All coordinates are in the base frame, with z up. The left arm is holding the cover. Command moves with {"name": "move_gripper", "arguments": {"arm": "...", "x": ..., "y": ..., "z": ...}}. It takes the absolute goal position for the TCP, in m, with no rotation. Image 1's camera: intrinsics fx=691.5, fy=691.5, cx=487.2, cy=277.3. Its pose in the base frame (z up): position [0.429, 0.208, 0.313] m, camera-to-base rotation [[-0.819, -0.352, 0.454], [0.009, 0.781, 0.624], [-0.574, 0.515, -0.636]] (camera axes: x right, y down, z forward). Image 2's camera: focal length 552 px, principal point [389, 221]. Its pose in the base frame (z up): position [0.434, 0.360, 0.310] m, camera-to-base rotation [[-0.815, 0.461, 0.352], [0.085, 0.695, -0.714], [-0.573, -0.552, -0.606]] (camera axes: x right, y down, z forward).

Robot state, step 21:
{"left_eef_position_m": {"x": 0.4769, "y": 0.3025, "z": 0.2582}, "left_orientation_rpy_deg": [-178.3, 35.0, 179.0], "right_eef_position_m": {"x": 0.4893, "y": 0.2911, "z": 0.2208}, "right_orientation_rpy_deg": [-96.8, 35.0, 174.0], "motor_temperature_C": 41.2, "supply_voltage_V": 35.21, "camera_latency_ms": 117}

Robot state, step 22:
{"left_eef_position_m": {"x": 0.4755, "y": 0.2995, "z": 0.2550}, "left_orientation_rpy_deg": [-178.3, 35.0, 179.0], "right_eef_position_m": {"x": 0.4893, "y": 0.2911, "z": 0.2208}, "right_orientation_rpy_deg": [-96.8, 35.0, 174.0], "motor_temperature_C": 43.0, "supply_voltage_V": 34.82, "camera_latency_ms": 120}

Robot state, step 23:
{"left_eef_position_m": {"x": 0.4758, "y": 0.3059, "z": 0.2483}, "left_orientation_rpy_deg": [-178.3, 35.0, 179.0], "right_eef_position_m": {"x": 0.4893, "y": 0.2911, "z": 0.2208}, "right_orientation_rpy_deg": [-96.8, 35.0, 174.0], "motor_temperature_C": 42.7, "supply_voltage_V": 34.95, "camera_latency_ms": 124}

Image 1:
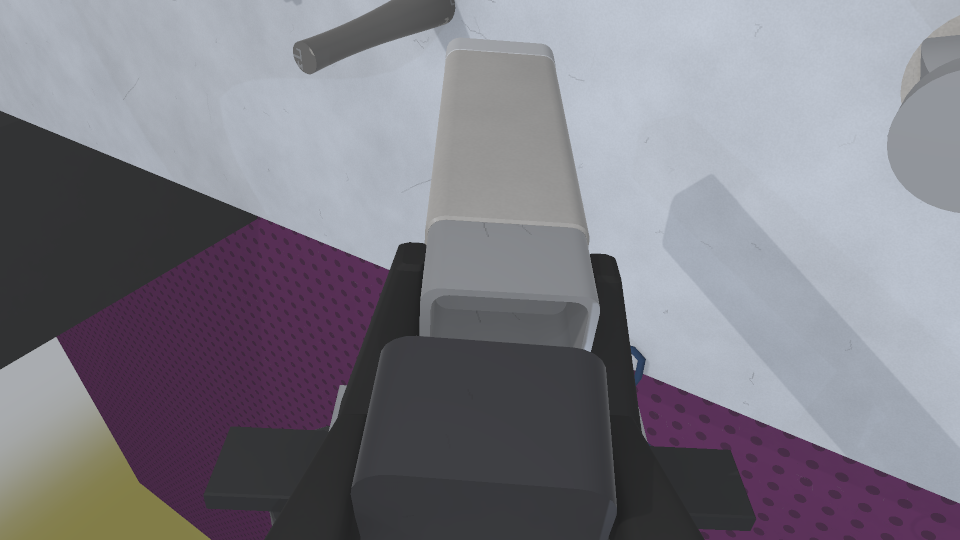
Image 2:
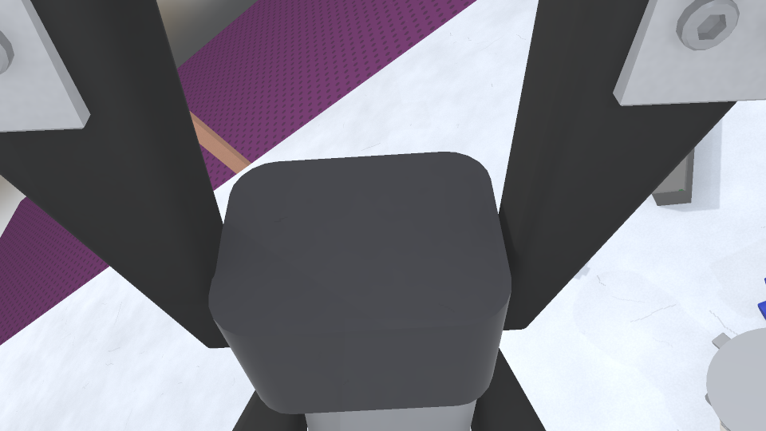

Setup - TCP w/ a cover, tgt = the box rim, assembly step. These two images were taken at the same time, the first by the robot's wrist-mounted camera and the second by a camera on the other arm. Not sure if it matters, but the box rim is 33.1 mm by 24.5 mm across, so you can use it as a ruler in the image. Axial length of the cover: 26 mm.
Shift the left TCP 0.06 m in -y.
{"name": "move_gripper", "arguments": {"arm": "left", "x": 0.4758, "y": 0.2459, "z": 0.2483}}
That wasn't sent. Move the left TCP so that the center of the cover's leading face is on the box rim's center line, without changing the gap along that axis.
{"name": "move_gripper", "arguments": {"arm": "left", "x": 0.4733, "y": 0.3025, "z": 0.2465}}
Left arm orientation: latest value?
[-178.3, 35.0, 179.0]
